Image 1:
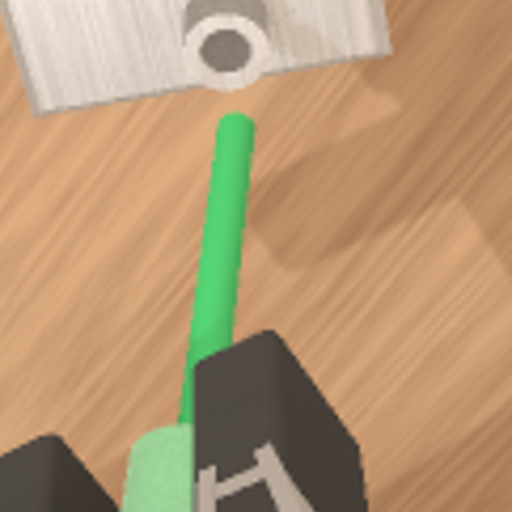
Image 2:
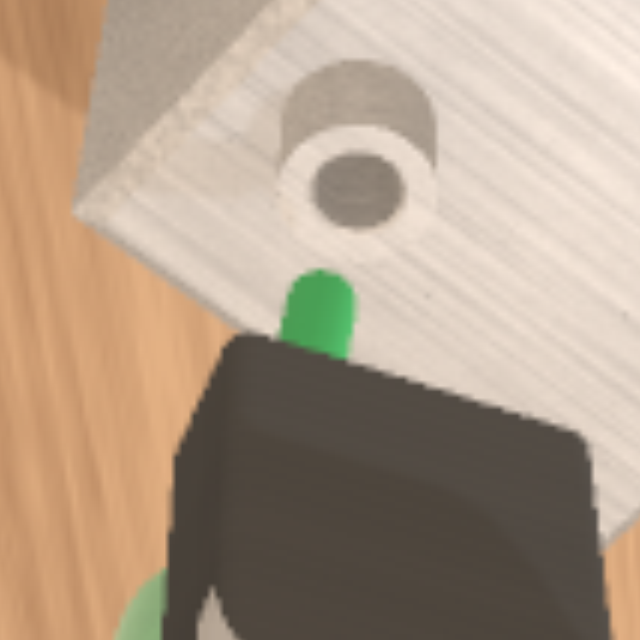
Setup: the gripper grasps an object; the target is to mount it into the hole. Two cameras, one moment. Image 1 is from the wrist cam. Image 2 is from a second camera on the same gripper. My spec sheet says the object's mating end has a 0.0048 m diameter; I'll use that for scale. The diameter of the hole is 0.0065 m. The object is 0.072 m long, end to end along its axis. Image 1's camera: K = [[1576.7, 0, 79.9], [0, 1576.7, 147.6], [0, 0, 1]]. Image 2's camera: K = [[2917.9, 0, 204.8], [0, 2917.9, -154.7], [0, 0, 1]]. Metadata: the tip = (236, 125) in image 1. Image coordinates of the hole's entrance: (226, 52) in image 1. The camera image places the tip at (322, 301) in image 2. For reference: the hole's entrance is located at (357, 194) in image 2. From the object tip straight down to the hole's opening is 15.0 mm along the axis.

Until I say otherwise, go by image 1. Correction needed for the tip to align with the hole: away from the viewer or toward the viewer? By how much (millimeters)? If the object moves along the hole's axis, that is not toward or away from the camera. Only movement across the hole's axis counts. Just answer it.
toward, 2.1 mm
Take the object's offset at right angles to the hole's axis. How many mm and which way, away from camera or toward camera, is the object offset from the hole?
2.1 mm away from the camera.
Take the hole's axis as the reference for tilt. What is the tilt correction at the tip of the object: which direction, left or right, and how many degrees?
Left, 5°
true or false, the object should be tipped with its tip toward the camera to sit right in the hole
false
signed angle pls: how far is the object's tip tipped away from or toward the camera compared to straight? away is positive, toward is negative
-12°
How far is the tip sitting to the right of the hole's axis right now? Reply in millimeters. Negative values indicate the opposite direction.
1.3
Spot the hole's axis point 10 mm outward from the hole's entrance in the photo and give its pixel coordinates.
(226, 90)
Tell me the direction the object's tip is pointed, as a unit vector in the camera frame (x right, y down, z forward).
[0.15, -0.70, 0.70]
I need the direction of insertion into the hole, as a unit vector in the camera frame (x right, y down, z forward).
[0.08, -0.54, 0.84]
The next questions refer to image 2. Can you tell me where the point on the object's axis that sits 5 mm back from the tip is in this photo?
(316, 329)
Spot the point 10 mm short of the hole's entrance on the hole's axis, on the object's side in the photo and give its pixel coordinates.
(356, 270)
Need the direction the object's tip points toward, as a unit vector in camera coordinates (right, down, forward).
[0.12, -0.22, 0.97]
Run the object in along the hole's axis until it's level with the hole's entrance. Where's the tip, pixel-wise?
(325, 184)
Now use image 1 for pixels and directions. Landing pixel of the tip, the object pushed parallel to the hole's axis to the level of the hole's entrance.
(235, 66)
